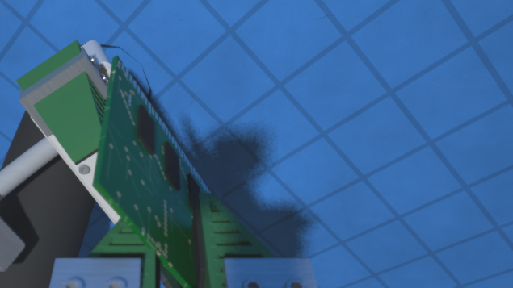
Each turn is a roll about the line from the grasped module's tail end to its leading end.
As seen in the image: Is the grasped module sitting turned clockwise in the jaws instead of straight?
no
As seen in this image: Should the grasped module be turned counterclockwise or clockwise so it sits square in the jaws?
clockwise
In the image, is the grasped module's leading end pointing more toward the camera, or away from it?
away
